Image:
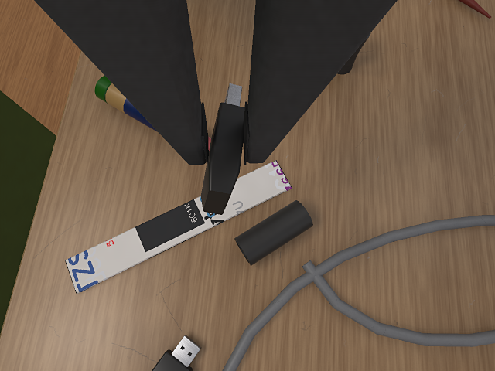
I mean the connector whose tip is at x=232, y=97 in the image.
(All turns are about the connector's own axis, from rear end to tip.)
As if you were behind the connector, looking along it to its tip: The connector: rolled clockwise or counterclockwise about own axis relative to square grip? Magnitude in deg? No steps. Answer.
12° clockwise

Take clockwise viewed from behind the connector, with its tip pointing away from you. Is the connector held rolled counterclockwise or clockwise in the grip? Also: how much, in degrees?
12° clockwise
